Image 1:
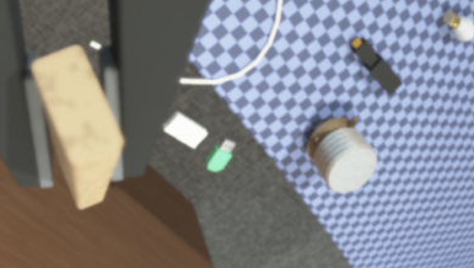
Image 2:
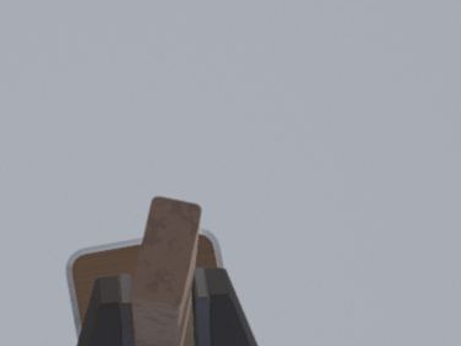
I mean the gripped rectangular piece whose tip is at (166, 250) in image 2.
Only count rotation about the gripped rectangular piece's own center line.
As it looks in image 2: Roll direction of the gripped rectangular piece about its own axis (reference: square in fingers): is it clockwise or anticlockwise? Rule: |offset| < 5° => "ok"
clockwise
